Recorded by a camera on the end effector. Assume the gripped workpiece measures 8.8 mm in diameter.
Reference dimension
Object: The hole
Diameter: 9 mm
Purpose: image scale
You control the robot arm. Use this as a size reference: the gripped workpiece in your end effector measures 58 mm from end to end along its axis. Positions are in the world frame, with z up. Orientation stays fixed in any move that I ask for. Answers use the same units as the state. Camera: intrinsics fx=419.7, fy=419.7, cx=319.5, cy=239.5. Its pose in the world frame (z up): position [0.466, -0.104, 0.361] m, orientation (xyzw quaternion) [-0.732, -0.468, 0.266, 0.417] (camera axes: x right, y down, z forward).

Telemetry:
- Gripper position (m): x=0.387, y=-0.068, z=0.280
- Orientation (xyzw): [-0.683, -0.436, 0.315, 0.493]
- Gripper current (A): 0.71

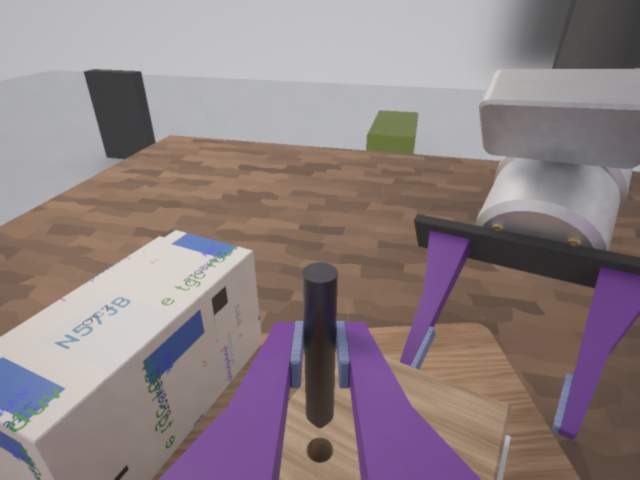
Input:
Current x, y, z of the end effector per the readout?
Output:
x=0.387, y=-0.068, z=0.280
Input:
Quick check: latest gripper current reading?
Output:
0.71 A
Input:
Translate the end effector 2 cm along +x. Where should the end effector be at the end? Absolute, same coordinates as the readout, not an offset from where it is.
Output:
x=0.407, y=-0.068, z=0.280
